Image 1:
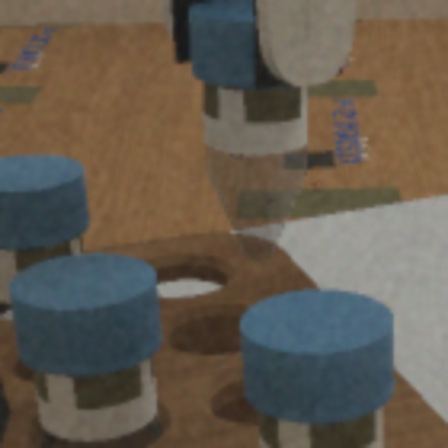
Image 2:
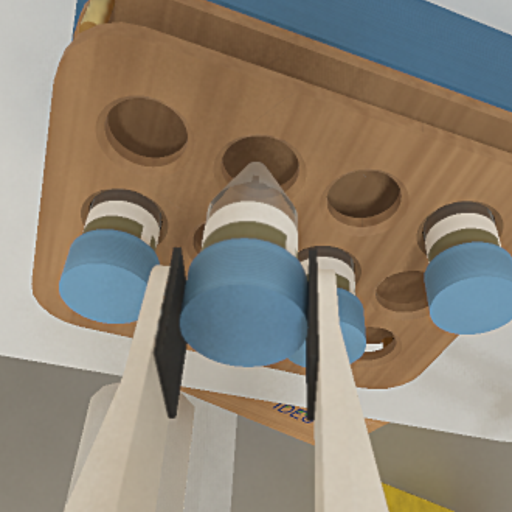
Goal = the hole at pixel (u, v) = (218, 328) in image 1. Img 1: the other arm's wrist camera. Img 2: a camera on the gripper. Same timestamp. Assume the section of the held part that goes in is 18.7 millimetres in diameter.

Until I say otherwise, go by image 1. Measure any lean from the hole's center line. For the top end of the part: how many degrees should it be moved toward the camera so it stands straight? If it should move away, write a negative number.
+2°
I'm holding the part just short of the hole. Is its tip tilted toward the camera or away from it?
Toward the camera.
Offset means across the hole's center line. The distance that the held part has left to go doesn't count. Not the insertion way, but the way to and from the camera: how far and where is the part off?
6.1 mm too far from the camera
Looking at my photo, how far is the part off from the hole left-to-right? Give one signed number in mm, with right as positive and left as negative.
+8.4 mm
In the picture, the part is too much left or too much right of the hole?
Too much right
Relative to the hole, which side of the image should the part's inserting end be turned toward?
Right
